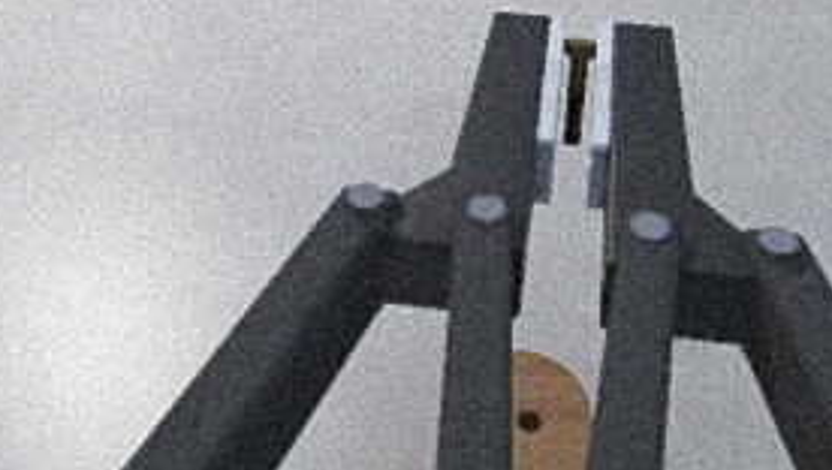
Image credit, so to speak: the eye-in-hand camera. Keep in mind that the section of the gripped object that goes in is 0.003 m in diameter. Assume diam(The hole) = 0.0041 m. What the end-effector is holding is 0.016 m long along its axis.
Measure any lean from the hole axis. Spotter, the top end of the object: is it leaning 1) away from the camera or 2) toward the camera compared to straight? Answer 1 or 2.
1
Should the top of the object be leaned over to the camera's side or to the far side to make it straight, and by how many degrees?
To the camera's side, 24 degrees.
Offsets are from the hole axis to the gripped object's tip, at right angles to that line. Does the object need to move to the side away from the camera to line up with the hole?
No
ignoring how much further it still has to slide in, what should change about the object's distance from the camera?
make it closer
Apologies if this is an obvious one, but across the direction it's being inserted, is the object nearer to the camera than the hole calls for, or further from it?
further
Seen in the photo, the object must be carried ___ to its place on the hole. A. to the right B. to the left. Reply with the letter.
B
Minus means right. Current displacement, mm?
-4.0 mm
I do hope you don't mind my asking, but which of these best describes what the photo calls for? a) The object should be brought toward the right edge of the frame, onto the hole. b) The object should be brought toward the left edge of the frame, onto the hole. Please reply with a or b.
b
